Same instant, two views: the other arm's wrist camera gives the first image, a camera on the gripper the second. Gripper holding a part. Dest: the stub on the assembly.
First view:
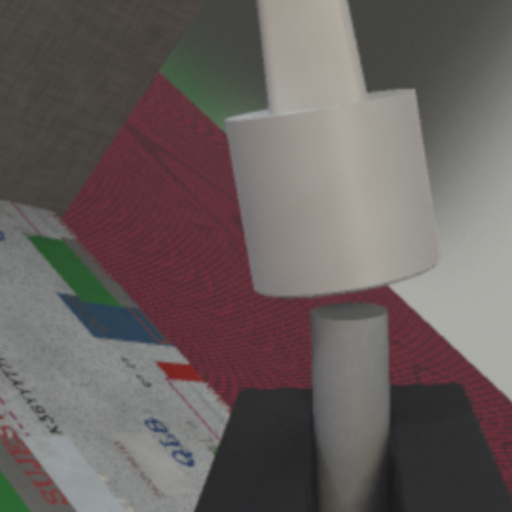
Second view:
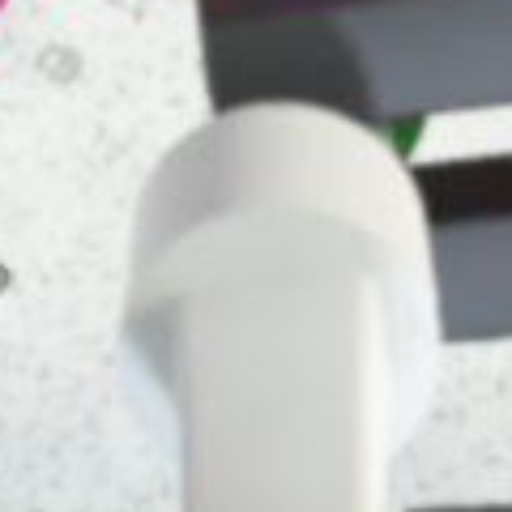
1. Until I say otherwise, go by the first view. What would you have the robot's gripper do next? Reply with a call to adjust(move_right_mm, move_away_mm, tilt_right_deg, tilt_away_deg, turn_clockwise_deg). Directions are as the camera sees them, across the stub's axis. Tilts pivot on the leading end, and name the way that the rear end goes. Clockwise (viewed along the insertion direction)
adjust(0.0, -4.5, 8, -1, 0)
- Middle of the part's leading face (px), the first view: (347, 274)
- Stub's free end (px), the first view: (348, 311)
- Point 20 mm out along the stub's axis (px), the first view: (342, 85)
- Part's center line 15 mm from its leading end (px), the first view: (321, 113)
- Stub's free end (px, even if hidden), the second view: (351, 221)
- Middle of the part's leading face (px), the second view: (277, 240)
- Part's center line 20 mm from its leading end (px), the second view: (279, 389)
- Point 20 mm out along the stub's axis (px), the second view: (367, 318)
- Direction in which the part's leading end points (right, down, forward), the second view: [-0.03, -0.37, 0.93]
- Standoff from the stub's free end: 2.3 mm
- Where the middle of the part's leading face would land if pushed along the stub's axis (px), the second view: (276, 229)
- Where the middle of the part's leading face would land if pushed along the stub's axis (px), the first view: (348, 299)

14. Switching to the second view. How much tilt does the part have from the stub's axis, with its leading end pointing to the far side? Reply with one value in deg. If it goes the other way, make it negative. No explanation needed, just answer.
-8

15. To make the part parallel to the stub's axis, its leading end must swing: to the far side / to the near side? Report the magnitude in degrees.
8 degrees to the far side
